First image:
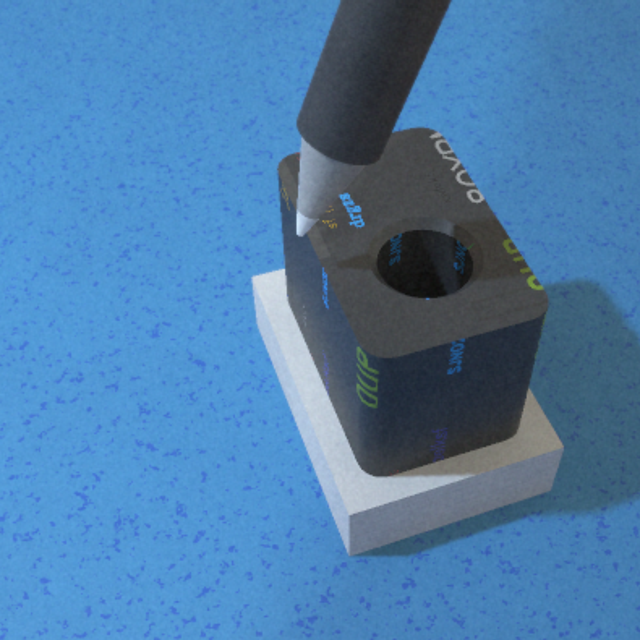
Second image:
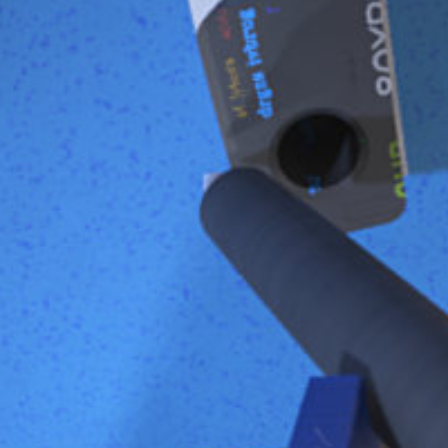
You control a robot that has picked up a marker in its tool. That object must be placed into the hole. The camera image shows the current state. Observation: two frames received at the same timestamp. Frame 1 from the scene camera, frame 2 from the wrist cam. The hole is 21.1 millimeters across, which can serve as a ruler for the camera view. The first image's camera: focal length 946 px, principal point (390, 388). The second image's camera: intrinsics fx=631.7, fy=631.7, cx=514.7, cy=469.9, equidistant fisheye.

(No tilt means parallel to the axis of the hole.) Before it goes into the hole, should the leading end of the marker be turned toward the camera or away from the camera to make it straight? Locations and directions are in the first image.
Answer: away

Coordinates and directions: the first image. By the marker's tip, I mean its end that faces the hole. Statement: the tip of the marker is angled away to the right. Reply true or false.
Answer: false

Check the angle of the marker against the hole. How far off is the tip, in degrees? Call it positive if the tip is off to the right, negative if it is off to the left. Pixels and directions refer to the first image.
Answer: -20°

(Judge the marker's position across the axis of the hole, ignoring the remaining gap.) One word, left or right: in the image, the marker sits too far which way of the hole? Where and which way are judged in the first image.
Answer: left

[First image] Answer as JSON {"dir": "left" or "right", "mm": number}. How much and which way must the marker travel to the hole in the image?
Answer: {"dir": "right", "mm": 26.4}

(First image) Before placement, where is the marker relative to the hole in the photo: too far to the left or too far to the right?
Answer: It's too far to the left.

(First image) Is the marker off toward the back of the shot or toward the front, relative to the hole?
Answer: Toward the front

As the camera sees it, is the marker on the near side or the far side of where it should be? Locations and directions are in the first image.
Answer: the near side
